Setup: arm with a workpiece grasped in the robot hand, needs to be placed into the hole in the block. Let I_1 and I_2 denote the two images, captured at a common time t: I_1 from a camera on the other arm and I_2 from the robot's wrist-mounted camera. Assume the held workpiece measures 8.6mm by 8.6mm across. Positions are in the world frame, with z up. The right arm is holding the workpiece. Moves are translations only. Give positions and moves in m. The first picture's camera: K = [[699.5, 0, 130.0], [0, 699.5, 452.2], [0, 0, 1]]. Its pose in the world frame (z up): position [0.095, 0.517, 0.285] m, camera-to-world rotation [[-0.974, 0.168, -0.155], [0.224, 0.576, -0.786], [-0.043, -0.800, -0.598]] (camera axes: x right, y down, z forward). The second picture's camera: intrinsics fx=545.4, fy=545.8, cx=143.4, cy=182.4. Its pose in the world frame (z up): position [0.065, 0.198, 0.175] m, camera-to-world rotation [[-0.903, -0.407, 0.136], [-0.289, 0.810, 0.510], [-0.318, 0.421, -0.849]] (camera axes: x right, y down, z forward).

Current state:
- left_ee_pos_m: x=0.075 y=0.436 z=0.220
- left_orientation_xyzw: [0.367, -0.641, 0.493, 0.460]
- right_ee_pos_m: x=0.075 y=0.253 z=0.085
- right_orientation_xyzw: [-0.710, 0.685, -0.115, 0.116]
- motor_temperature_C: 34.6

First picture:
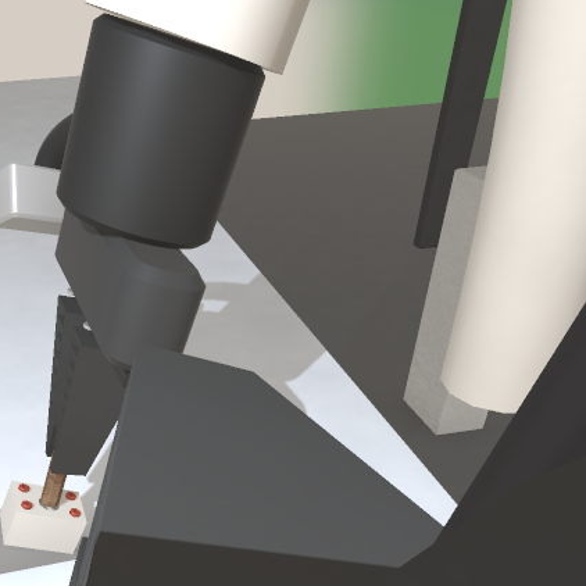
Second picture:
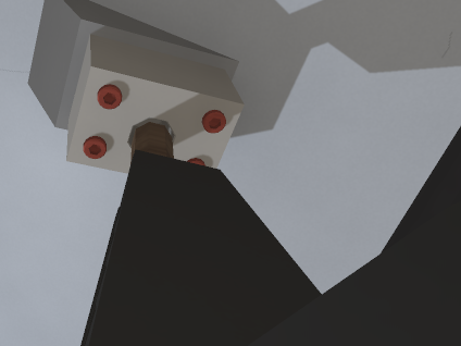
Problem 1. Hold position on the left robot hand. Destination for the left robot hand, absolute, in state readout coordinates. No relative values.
x=0.075 y=0.436 z=0.220
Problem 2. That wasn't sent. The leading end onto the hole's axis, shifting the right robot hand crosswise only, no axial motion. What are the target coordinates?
x=0.075 y=0.253 z=0.085
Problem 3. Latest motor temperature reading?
34.6 C
